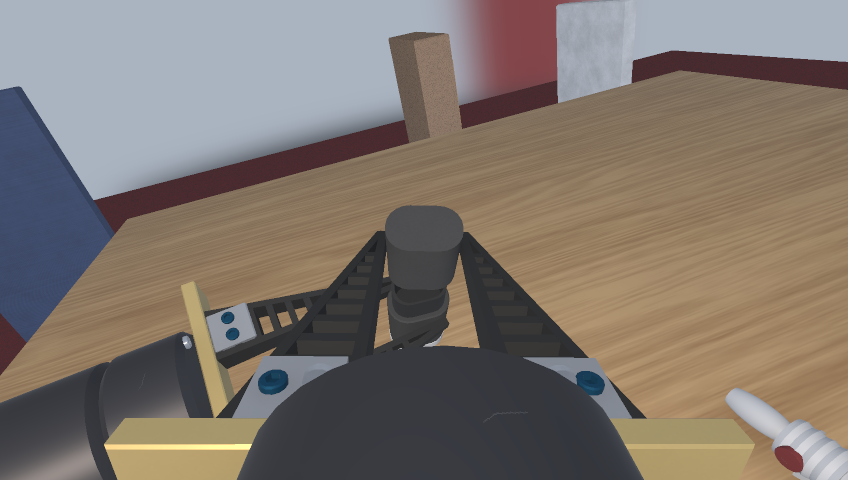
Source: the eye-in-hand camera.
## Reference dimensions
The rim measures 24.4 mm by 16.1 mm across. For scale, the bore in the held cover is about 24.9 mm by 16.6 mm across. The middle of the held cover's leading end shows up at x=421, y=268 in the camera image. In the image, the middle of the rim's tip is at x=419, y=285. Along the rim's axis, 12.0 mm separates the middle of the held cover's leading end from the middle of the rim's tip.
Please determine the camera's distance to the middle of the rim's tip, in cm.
18.1 cm
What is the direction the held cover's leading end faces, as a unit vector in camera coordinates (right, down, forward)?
[-0.04, 0.52, 0.85]
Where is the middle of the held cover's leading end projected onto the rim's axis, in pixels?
x=419, y=272
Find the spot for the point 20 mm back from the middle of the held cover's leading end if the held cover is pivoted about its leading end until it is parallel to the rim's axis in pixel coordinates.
x=423, y=243
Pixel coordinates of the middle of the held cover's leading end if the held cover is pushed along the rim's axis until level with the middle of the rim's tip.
x=420, y=281
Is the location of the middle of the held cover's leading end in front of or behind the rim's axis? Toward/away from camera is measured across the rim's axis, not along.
behind
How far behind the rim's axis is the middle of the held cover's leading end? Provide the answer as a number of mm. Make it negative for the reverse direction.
+1.9
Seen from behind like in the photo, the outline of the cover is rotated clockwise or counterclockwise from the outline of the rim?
clockwise
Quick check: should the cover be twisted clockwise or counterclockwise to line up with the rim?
counterclockwise
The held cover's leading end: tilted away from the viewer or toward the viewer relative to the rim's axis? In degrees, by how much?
0 degrees
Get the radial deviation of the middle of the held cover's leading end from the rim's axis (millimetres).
2.0
